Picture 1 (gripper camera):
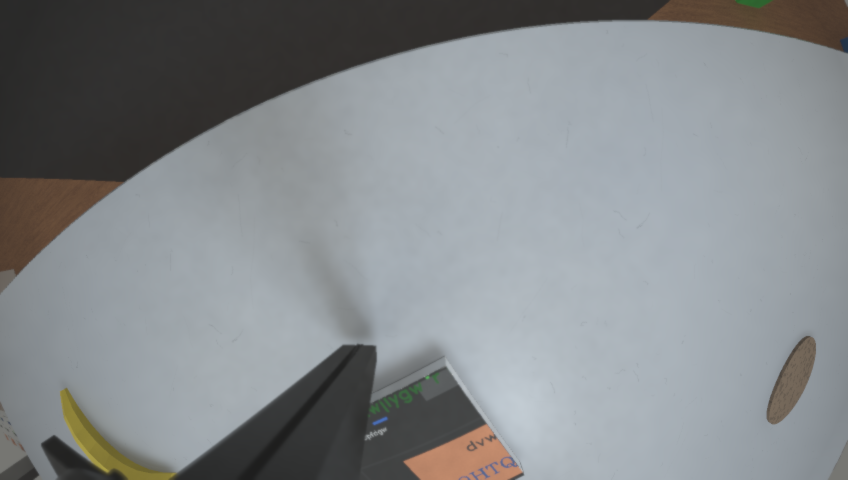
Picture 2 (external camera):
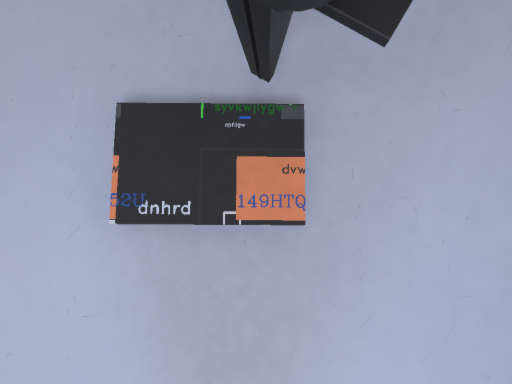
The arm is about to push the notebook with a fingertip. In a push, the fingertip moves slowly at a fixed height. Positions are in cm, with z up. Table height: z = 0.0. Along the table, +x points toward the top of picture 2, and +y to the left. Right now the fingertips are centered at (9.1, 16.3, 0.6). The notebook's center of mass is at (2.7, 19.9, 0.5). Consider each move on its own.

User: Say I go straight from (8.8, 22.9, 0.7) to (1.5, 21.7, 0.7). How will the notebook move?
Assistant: It slides, and turns counterclockwise by about 25° (seen from above).

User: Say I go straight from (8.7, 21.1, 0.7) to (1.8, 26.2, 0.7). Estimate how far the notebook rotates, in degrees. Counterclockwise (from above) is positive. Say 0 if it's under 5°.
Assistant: 34

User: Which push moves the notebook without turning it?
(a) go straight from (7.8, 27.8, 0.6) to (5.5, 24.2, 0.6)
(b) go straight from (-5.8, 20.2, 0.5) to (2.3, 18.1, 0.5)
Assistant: (a)

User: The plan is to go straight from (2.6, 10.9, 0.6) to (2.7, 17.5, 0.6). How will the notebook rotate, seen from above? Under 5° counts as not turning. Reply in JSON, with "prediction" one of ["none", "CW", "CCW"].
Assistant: {"prediction": "none"}

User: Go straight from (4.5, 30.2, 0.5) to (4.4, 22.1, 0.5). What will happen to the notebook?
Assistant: It slides, and turns clockwise by about 10° (seen from above).

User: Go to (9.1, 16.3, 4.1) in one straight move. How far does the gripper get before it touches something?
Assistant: All the way

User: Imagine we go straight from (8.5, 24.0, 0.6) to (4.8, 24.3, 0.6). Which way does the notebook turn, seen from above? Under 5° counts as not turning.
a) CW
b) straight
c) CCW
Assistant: c

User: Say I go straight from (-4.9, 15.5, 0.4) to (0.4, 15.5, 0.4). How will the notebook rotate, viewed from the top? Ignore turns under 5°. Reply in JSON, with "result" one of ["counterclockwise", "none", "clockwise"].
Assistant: {"result": "counterclockwise"}

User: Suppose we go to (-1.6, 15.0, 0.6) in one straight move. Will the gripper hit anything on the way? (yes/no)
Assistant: yes

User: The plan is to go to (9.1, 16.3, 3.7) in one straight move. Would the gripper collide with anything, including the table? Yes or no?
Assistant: No

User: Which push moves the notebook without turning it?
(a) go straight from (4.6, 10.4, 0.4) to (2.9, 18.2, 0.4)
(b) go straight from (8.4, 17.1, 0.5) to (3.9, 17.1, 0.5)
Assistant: (a)
